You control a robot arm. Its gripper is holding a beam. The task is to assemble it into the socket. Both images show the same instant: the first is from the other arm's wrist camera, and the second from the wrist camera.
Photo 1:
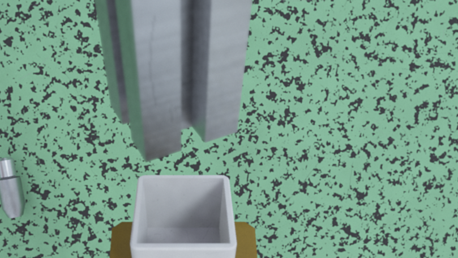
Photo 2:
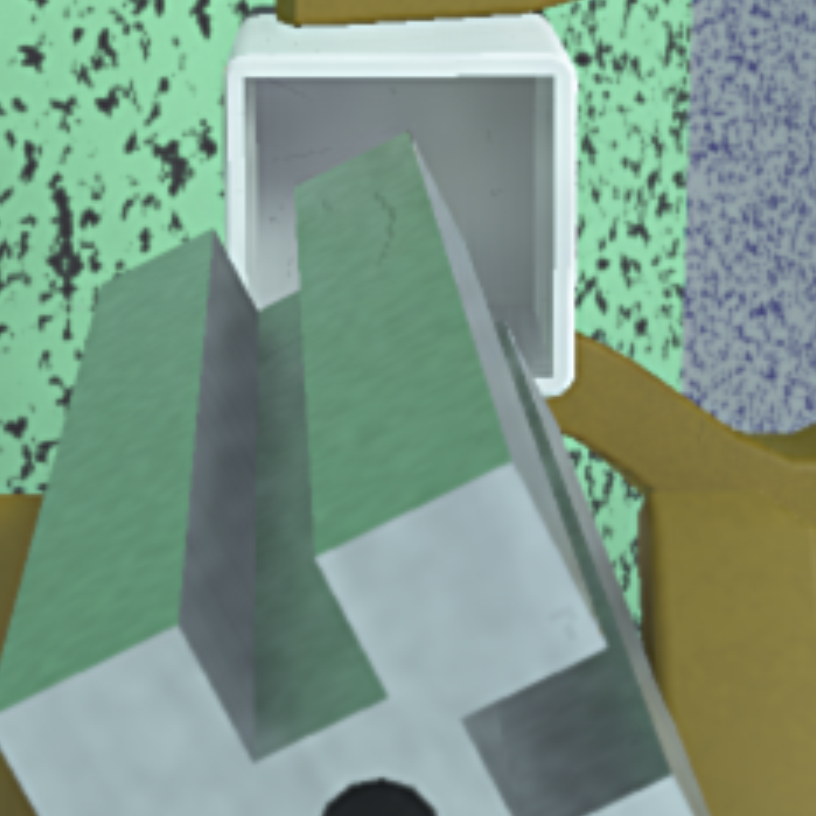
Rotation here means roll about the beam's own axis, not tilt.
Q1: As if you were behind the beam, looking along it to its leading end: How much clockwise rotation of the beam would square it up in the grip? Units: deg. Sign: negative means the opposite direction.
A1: 26
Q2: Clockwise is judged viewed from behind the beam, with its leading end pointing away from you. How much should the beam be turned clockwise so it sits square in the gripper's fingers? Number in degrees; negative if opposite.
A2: 26
